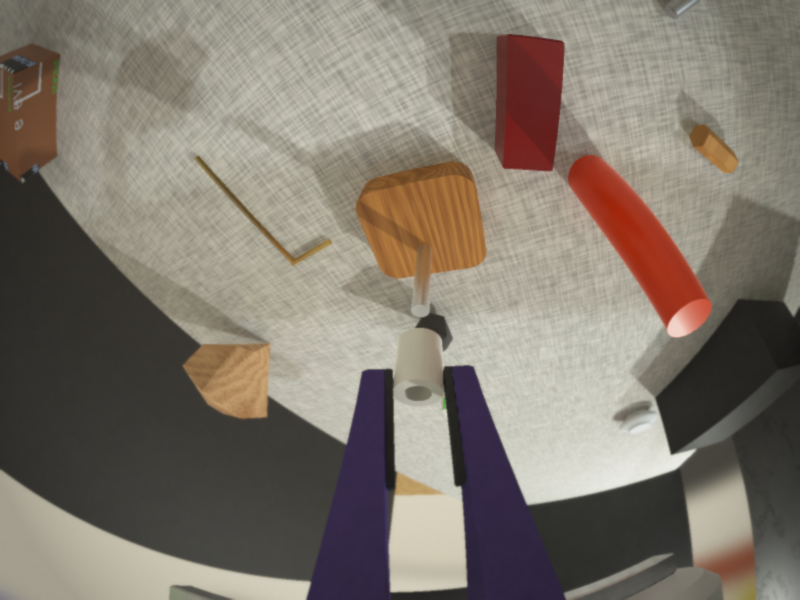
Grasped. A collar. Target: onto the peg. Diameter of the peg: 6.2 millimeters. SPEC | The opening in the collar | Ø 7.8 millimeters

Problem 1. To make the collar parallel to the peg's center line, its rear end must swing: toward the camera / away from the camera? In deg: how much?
Away, 5°
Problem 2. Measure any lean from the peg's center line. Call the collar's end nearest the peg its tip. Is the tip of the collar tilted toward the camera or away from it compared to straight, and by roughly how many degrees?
Away from the camera, 5°
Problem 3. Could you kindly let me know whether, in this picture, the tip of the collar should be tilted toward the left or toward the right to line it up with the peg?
The tip should be tilted toward the right.
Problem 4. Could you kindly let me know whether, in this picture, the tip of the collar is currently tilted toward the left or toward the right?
The tip is tilted toward the left.
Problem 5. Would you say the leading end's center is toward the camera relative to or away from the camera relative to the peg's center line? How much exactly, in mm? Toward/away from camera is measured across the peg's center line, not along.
Away, 0.4 mm
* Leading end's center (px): (419, 342)
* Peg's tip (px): (420, 311)
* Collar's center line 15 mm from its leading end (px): (418, 382)
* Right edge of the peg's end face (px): (429, 311)
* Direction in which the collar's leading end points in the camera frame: [0.07, -0.65, 0.76]
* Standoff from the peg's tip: 12.9 mm
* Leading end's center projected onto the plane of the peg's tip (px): (421, 312)
